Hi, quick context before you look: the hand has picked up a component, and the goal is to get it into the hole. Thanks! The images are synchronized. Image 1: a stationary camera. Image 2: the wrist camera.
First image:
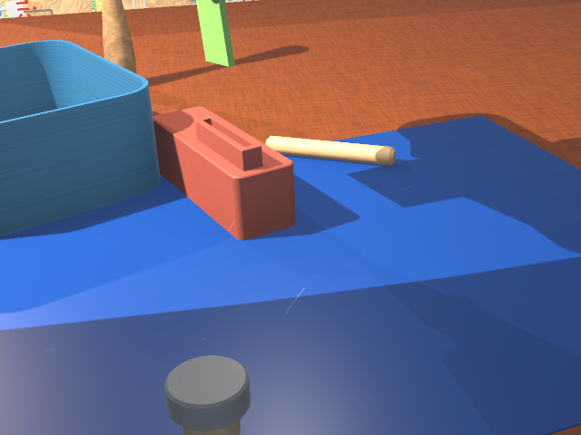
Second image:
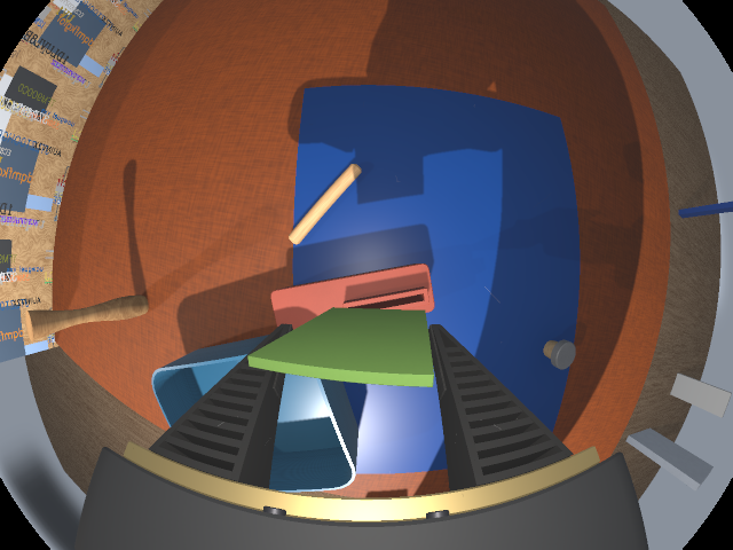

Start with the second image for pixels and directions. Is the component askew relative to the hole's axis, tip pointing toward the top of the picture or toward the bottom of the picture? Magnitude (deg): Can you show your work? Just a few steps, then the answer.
Tip at (377,311)
50 mm back along its center line: (355,341)
If it were straight, that would be at (383,338)
The difference has a component of 4.4 px toward the bottom of the picture
At about 2.86 px/mm, that's 4.4 / 2.86 = 1.5 mm
Its rear end leans asin(1.5 / 50) = 2° that way, so its tip points toward the top of the picture
Answer: 2 degrees up

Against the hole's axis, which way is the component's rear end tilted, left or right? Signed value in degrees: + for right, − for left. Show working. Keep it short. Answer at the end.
Tip at (377,311)
50 mm back along its center line: (355,341)
If it were straight, that would be at (383,338)
The difference has a component of 27.5 px left
At about 3.01 px/mm, that's 27.5 / 3.01 = 9.1 mm
Its rear end leans asin(9.1 / 50) = 10° that way, so its tip points right
Answer: -10

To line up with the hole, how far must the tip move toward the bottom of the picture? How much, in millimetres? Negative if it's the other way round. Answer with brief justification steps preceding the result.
Tip at (377,311), hole at (386,304)
Gap along the axis ≈ 34.9 mm
Pushed straight in, it lands at (376,302)
Its miss has a component of 1.5 px toward the top of the picture
Scale that way ≈ 1.52 px/mm
Offset = 1.5 / 1.52 = 1.0 mm
Answer: +1.0

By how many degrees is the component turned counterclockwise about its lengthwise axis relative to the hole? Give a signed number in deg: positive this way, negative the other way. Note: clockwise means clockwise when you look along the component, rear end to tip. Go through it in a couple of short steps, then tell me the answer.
Across its tip, its midline runs from (333,310) to (425,313)
Matched to the hole, that would run from (333,318) to (424,304)
So it's rolled about 10° clockwise
Answer: -10

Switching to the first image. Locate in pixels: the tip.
(219,63)

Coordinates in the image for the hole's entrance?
(226,132)

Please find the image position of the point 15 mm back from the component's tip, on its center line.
(215,34)

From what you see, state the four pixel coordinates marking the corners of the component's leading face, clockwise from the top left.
(205,61), (211,60), (235,66), (228,67)

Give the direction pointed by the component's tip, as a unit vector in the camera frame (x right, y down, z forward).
[0.13, 0.95, 0.29]

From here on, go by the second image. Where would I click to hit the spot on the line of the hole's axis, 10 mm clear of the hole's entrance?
(387,306)

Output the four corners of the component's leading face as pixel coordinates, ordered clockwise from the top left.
(332,307), (425,310), (425,316), (333,313)

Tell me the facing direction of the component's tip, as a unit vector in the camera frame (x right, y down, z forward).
[0.19, -0.06, 0.98]

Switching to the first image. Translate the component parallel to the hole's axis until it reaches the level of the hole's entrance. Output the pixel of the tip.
(225,127)
